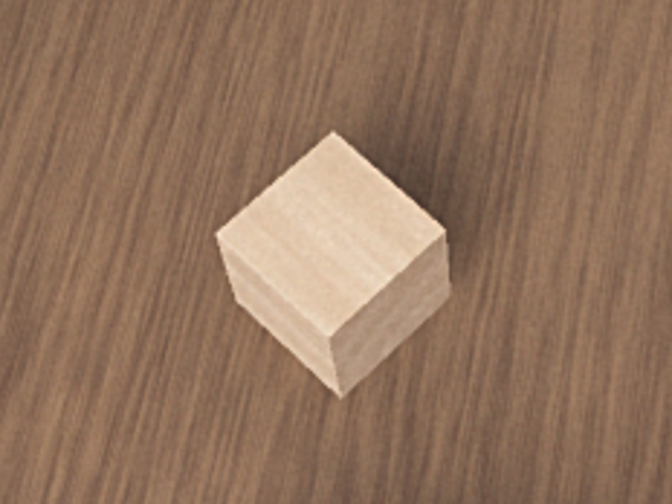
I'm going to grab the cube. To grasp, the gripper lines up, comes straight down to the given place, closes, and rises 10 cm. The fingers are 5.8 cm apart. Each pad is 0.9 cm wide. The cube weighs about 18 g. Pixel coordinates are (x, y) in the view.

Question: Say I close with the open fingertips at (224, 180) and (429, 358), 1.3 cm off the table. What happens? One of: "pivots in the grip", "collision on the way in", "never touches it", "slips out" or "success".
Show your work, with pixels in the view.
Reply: Way in: clear.
The fingers overlap it by 1.8 cm from their tips.
Width at the pads: 3.0 cm
Once gripped, the pads press on it head-on.
Weight: about 18 g
Center of mass: (337, 266), 0.1 cm horizontally from the middle of where it's gripped
The pads can hold that.
Answer: success
